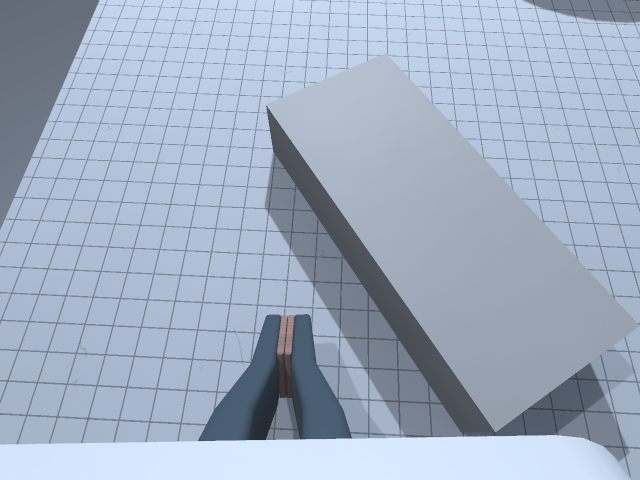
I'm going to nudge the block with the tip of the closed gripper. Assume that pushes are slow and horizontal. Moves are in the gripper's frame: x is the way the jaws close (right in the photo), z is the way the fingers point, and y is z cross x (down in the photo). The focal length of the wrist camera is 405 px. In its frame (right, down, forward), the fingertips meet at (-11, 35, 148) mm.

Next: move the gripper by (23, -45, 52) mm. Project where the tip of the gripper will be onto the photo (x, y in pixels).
(344, 177)

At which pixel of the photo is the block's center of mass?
(418, 220)

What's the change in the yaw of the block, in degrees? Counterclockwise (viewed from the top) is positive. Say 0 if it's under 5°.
-19
